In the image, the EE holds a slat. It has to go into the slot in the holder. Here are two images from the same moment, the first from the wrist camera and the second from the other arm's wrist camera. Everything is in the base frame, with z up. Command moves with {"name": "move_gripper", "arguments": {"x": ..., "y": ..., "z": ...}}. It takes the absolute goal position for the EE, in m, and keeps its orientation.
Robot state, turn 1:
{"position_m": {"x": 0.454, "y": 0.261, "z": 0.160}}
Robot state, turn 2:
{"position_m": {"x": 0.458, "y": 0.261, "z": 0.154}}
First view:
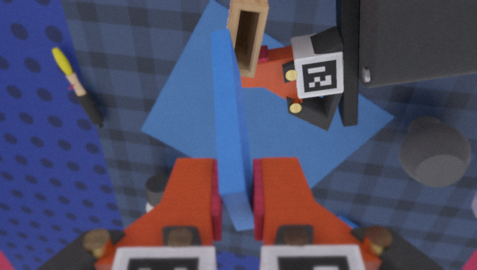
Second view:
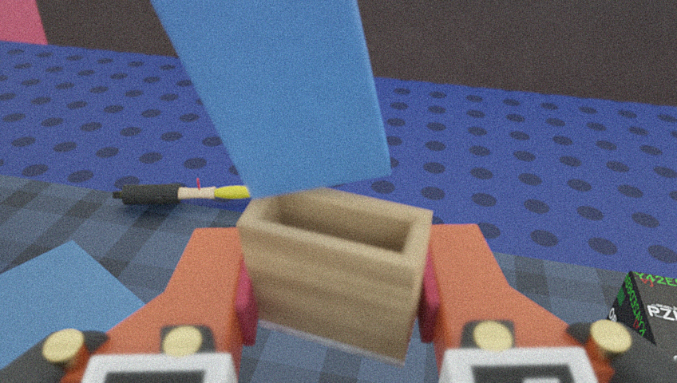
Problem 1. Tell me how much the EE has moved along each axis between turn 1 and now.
{"x": 0.004, "y": 0.000, "z": -0.006}

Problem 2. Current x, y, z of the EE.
{"x": 0.458, "y": 0.261, "z": 0.154}
